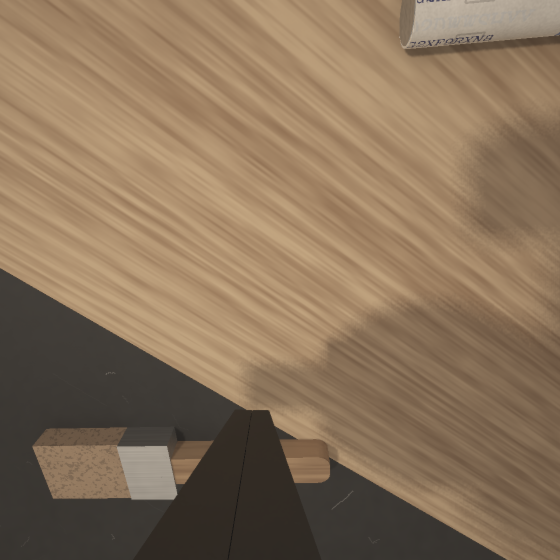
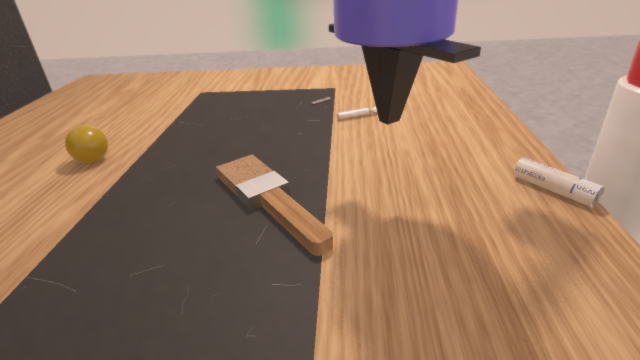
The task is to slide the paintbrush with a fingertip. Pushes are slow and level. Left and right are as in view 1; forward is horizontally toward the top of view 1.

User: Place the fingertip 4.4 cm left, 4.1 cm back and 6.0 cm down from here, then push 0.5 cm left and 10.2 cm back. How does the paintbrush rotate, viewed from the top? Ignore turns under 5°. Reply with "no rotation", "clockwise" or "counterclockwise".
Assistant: clockwise
